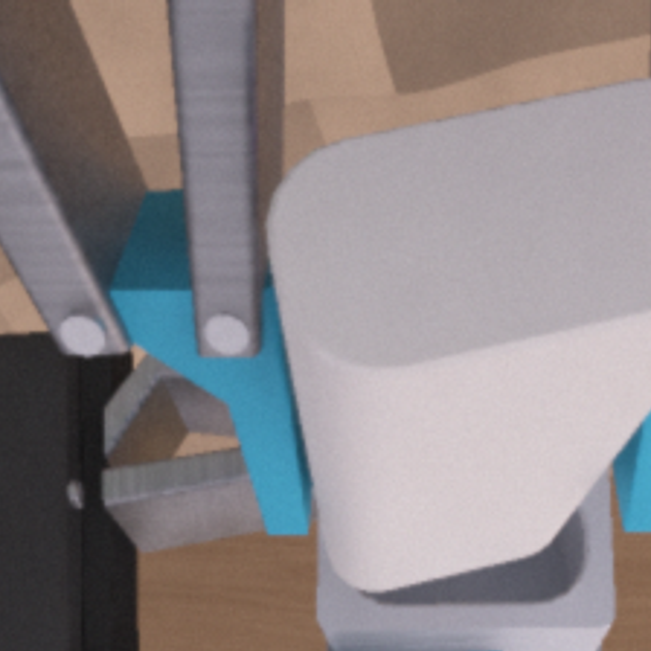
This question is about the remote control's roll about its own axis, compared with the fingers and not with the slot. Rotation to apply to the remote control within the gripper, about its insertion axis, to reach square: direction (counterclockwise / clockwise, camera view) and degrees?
clockwise, 14°

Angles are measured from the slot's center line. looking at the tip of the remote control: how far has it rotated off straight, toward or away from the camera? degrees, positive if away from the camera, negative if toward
+6°

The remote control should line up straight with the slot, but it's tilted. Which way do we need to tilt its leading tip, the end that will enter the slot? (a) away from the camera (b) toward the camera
b

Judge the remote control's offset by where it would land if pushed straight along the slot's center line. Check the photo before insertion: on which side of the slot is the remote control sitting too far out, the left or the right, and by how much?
The left, 4.0 mm

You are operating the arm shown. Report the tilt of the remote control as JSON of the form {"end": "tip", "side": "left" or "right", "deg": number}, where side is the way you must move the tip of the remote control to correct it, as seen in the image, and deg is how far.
{"end": "tip", "side": "right", "deg": 5}

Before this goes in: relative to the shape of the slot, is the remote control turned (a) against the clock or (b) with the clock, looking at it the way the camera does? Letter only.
a

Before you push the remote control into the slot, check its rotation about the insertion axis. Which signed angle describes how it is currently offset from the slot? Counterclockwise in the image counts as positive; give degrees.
+14°
